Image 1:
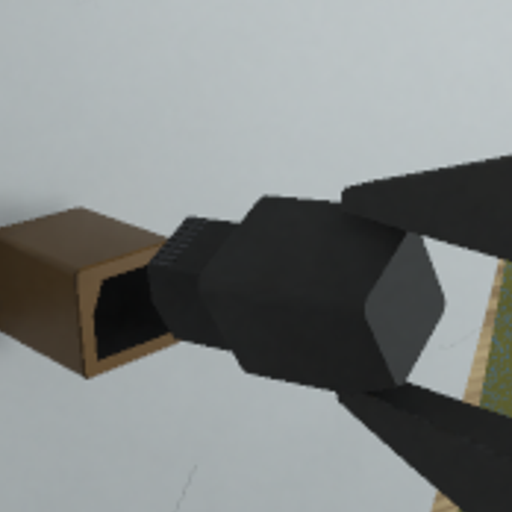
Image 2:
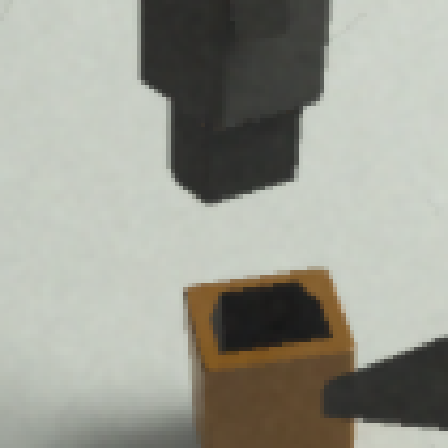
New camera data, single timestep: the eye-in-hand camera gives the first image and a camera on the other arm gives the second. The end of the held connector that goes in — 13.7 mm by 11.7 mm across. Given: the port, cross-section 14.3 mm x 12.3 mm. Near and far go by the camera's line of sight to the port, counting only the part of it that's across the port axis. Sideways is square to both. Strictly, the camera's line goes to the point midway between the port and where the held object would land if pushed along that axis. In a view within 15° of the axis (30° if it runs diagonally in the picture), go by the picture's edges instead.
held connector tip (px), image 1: [183, 272]
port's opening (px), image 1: [132, 309]
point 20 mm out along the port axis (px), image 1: [230, 349]
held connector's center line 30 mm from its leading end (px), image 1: [381, 303]
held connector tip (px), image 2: [225, 174]
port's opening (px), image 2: [267, 315]
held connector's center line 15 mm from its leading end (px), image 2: [231, 65]
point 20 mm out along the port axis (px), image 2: [262, 186]
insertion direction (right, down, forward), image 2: [0.01, 0.78, 0.62]
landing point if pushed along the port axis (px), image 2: [230, 268]
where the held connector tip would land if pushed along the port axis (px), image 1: [111, 245]

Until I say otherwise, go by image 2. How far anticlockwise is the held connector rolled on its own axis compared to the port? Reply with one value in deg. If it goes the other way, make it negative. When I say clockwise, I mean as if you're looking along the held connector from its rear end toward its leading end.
26

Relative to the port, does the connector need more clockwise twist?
Yes.

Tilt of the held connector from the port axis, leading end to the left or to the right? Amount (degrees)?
left, 6°

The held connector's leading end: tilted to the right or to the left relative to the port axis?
left

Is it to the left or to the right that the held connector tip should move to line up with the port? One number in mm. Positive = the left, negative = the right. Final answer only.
-4.5

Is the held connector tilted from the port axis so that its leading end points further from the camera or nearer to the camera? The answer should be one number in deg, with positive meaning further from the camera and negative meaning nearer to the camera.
-6

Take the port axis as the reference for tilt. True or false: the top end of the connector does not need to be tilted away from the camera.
True

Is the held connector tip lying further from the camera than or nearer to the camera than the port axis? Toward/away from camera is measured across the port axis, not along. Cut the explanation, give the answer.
further

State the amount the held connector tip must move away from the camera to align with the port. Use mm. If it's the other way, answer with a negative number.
-10.2

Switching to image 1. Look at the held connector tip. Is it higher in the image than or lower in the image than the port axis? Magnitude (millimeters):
higher, 7.5 mm

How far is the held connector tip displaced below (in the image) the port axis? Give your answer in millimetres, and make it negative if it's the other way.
-7.5
